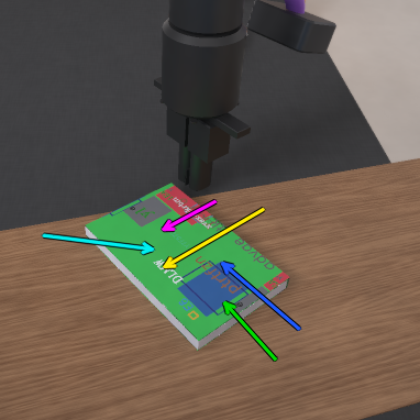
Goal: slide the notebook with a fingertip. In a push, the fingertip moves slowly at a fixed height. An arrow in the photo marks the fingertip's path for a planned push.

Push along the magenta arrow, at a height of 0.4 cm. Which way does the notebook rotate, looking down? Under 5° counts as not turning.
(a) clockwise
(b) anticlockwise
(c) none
b
